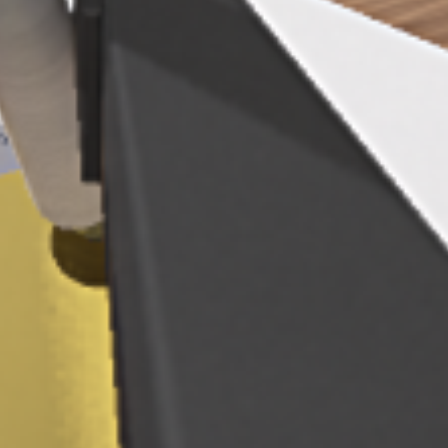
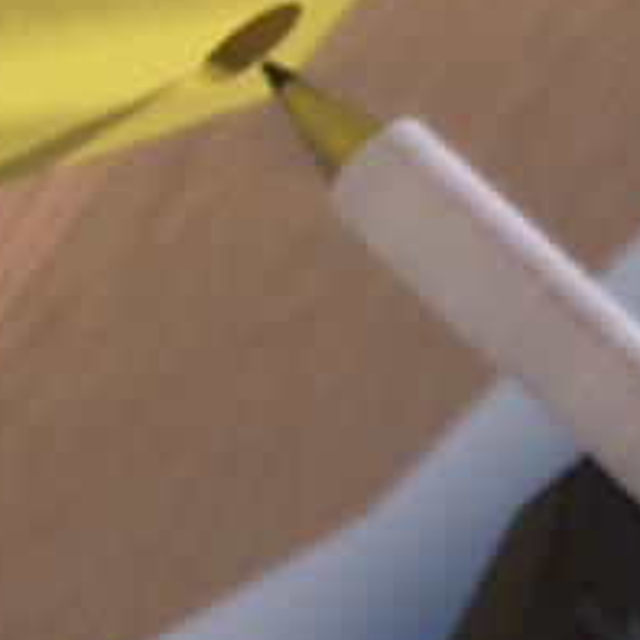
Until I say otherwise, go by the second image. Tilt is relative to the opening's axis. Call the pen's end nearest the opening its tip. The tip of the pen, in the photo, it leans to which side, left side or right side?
left
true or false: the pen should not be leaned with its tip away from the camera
true
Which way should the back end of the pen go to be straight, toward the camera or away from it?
Away from the camera, by 8.6°.
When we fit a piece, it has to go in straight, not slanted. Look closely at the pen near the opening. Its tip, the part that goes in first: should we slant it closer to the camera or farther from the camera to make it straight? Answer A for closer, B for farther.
A
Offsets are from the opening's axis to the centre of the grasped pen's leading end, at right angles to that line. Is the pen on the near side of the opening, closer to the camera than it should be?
Yes
